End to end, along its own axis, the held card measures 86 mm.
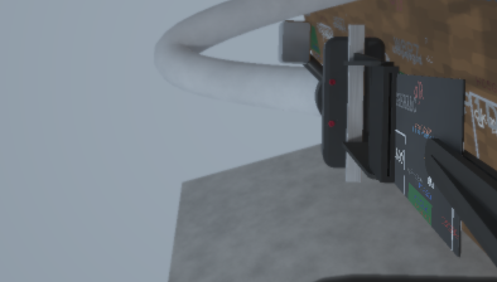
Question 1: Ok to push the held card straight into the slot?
Yes. It's lined up and straight, so push it straight in.
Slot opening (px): (389, 124)
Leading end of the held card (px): (396, 128)
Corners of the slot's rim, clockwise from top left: (389, 75), (392, 75), (389, 174), (387, 174)
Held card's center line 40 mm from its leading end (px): (419, 142)
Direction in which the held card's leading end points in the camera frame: [0.01, -0.03, 1.00]
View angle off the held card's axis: 15°
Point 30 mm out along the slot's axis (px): (403, 133)
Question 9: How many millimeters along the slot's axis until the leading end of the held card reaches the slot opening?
Hard to tell from nearly end-on: roughly 4 to 30 mm. A look from the side would help.
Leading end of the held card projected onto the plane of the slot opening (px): (389, 124)
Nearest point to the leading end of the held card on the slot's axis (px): (396, 129)
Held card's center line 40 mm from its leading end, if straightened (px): (419, 142)
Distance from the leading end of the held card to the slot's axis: 0 mm
